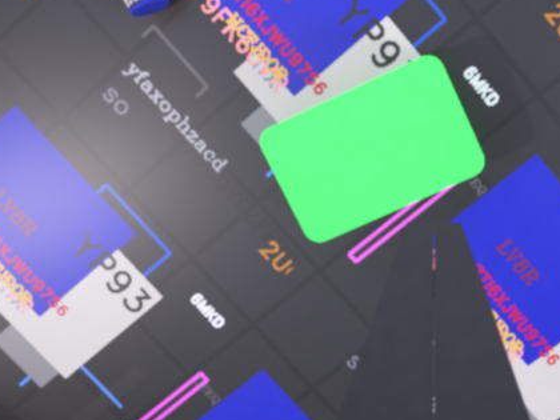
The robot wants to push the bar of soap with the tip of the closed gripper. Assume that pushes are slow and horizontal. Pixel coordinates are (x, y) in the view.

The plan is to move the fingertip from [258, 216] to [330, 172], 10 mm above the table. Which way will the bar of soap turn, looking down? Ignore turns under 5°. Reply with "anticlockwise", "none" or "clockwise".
none
